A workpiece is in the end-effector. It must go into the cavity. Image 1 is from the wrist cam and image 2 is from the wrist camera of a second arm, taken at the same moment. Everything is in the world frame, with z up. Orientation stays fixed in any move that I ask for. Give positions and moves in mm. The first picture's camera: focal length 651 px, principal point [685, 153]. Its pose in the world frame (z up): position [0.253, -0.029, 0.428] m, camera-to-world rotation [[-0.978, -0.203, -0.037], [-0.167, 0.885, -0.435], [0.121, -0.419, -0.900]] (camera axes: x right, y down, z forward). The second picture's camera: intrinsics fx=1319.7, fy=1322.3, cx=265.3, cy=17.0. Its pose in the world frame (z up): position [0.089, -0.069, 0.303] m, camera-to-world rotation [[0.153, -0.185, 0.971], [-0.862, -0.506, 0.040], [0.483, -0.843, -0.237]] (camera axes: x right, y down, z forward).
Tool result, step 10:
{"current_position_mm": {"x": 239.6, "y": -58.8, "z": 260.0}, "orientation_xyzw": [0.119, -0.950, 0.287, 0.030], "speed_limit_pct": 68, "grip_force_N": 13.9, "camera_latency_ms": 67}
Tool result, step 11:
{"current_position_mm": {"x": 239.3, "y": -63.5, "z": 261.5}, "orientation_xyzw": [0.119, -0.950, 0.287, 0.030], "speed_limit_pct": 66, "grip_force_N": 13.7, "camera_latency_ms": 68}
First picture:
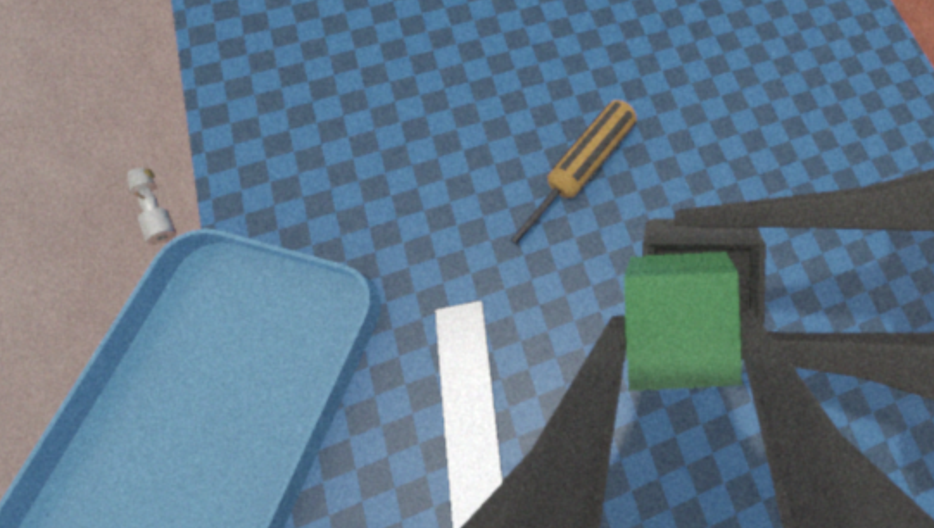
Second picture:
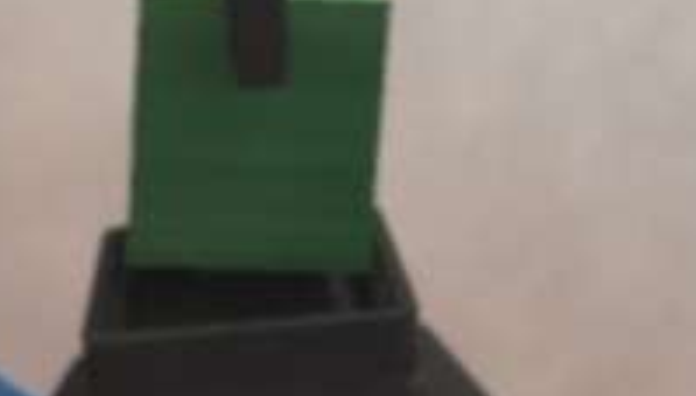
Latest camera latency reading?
68 ms
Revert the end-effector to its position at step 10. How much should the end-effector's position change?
{"x": 0.3, "y": 4.7, "z": -1.5}
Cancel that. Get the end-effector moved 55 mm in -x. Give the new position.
{"x": 184.3, "y": -63.5, "z": 261.5}
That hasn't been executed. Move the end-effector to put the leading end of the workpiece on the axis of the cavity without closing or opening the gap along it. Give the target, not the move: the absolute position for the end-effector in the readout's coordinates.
{"x": 232.7, "y": -64.9, "z": 262.4}
